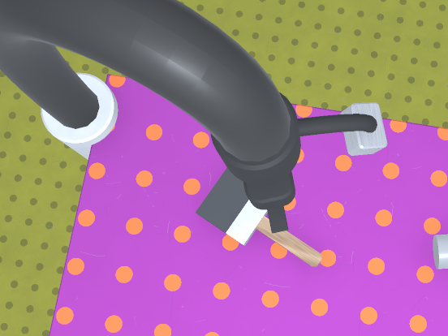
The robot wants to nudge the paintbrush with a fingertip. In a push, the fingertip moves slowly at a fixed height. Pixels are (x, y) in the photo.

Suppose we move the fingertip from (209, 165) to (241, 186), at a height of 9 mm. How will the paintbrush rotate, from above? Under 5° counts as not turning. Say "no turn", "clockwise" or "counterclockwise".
clockwise
